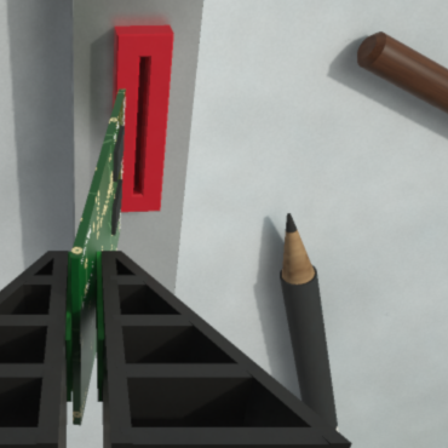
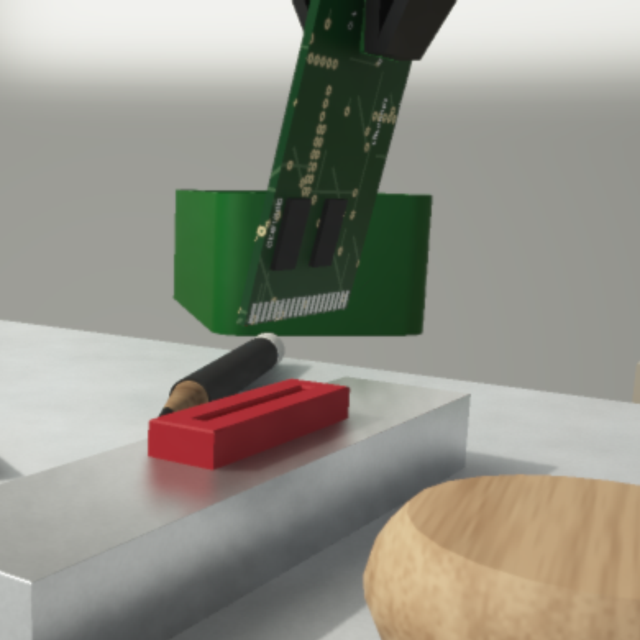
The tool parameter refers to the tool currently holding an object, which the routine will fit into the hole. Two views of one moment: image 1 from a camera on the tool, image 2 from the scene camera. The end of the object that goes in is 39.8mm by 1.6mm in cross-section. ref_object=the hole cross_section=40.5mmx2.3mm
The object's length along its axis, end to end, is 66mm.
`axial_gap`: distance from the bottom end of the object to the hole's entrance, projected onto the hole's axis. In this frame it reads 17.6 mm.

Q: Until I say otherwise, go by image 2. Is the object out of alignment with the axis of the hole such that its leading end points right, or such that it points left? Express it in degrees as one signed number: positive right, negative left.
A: -11.0
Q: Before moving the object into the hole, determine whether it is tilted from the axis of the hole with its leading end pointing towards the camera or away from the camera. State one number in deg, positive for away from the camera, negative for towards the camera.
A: 5.5
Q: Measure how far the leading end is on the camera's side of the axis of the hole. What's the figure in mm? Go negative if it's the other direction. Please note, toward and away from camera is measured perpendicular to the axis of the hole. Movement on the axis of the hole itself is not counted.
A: 3.4
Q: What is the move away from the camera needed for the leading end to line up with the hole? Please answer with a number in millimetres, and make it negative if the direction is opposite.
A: 3.4
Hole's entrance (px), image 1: [140, 130]
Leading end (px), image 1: [119, 164]
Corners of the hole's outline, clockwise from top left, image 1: [140, 57], [149, 57], [141, 195], [133, 195]
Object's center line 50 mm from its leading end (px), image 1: [89, 292]
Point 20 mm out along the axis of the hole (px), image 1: [150, 166]
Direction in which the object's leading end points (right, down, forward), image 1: [0.16, -0.58, 0.80]
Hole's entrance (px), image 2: [257, 401]
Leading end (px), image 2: [295, 315]
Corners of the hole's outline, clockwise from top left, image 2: [194, 418], [302, 385], [311, 386], [204, 420]
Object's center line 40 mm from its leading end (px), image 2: [349, 100]
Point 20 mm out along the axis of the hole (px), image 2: [261, 300]
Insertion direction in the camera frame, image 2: [-0.01, 0.98, 0.20]
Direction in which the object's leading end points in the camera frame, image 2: [-0.19, 0.93, 0.32]
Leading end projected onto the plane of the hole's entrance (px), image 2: [291, 406]
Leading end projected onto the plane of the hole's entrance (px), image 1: [113, 132]
